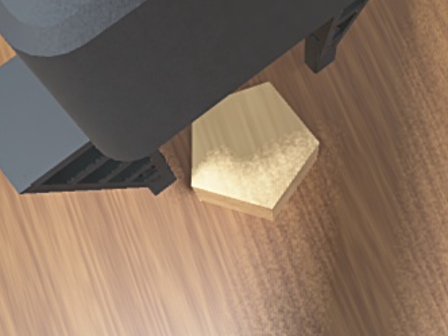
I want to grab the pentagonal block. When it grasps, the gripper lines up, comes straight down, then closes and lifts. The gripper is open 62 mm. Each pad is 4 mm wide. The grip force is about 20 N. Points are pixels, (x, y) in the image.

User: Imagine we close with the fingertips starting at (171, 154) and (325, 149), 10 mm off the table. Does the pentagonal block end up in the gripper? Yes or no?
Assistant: Yes
